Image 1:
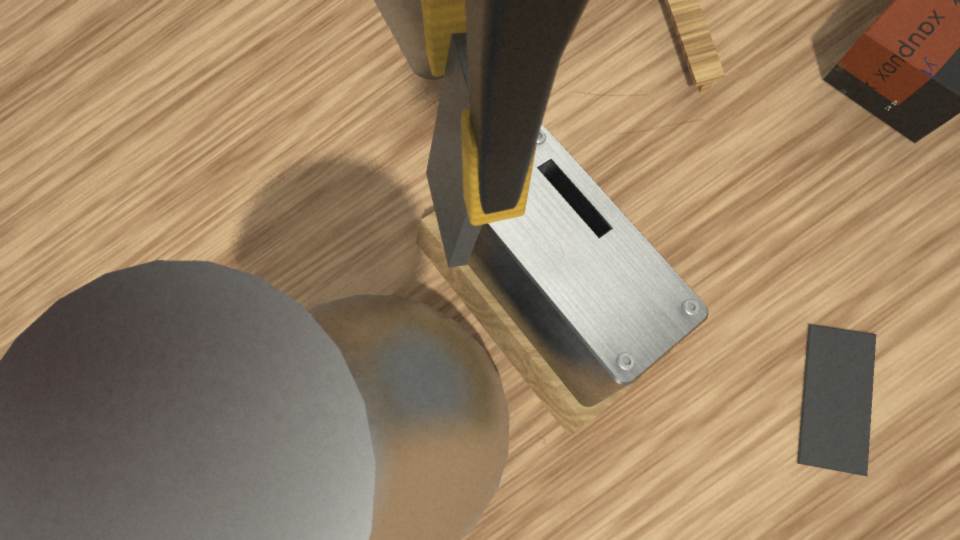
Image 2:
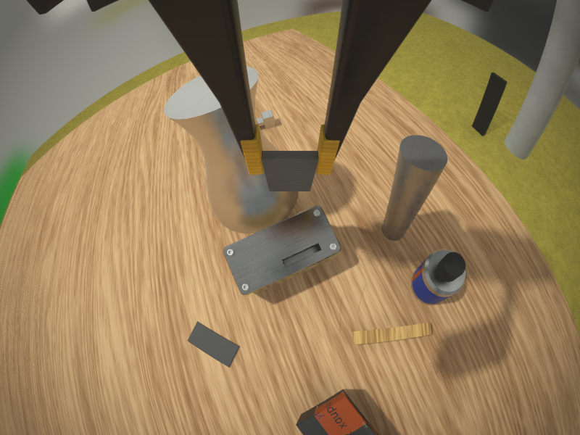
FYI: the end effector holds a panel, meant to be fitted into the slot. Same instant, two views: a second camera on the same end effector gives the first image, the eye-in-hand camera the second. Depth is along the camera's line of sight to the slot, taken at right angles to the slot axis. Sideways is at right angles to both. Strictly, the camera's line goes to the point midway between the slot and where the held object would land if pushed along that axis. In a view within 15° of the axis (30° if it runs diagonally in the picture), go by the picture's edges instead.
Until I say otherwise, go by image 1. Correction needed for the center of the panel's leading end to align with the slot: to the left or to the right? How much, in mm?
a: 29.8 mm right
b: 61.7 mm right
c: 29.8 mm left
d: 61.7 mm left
a
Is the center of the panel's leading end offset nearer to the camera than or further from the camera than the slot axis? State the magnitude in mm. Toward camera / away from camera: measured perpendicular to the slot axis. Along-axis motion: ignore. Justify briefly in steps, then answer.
Tip at (445, 218), slot at (574, 197)
Gap along the axis ≈ 15.6 mm
Pushed straight in, it lands at (438, 244)
Its miss has a component of 98.9 px nearer to the camera
Scale that way ≈ 3.01 px/mm
Offset = 98.9 / 3.01 = 32.9 mm
Answer: nearer, 32.9 mm
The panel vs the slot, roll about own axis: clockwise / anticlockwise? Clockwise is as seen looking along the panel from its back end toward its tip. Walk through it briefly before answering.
Across its tip, its midline runs from (436, 219) to (454, 217)
Matched to the slot, that would run from (438, 222) to (452, 213)
So it's rolled about 25° clockwise
Answer: clockwise
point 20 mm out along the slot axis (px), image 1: (597, 160)
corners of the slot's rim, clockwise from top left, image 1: (538, 167), (551, 159), (611, 228), (599, 237)
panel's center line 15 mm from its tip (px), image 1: (453, 187)
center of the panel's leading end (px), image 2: (289, 188)
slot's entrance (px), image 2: (302, 254)
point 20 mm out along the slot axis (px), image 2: (303, 252)
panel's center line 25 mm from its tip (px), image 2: (289, 174)
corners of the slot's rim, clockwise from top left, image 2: (282, 259), (318, 242), (321, 249), (285, 266)
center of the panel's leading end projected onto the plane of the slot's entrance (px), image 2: (289, 195)
